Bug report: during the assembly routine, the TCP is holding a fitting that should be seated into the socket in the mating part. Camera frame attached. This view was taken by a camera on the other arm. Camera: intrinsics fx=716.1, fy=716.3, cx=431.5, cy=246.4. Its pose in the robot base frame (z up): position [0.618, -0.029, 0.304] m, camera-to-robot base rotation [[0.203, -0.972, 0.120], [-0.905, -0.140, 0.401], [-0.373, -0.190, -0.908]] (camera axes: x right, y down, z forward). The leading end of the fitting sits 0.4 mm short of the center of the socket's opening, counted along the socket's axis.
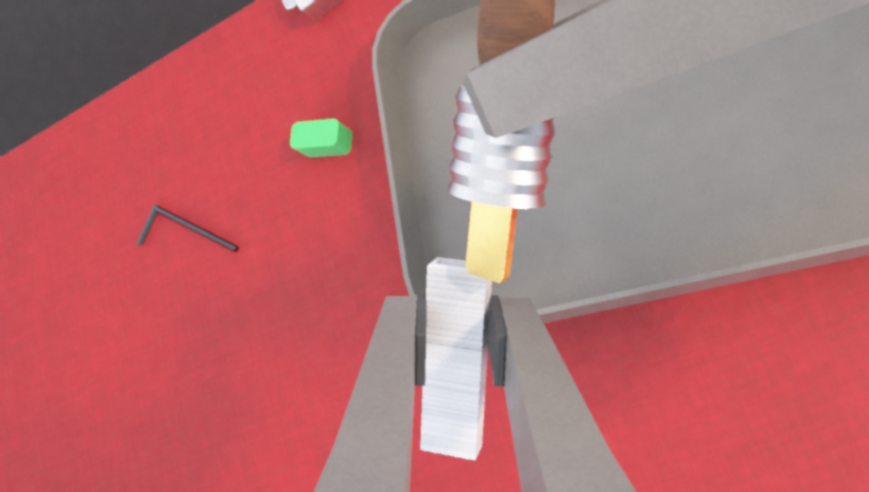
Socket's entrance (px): (460, 263)
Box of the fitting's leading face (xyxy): [467, 271, 505, 283]
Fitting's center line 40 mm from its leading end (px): (509, 65)
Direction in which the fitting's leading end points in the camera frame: [-0.08, 0.95, 0.29]
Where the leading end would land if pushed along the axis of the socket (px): (486, 278)
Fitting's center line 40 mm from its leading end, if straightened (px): (499, 64)

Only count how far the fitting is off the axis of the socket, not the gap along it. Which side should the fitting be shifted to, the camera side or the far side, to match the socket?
The far side, 9.8 mm.

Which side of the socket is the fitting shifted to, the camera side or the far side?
The camera side, 9.8 mm.

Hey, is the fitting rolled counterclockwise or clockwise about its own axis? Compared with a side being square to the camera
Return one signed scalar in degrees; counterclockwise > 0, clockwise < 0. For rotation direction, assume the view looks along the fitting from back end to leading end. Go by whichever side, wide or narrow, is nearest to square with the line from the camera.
-30

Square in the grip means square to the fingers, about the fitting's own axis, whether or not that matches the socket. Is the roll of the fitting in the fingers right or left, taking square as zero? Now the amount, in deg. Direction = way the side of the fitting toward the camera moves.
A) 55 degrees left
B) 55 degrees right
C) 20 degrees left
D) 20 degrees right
C

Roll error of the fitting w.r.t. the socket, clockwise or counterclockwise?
Clockwise

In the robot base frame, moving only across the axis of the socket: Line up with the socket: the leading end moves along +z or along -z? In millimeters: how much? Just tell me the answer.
-z, 6.6 mm

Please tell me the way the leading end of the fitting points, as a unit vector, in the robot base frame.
[-0.91, 0.06, -0.41]

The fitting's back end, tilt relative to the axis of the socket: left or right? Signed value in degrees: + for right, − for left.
3

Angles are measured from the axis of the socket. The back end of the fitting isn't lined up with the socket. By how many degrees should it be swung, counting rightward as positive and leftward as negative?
-3°

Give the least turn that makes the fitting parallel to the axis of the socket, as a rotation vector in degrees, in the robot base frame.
[-1, 1, 3]

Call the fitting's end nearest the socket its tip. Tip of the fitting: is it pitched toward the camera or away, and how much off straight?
Away, 2°

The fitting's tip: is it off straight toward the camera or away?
Away, by 2°.
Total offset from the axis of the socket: 11.2 mm
